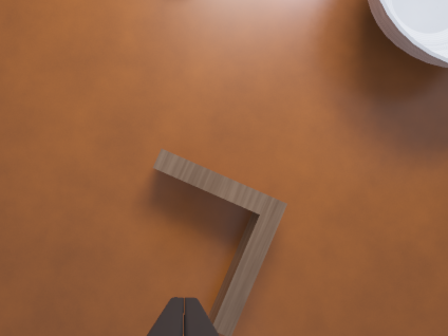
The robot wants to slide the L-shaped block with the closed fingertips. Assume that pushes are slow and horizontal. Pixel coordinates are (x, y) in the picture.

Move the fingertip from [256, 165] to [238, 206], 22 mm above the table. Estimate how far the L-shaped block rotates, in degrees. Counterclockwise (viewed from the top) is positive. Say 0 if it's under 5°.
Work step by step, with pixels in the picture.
In the picture, it goes mostly down.
The center of mass is at [229, 225].
The push's line passes through the center of mass.
Pushing down, through the center of mass, slides it with almost no turn.
Answer: 0
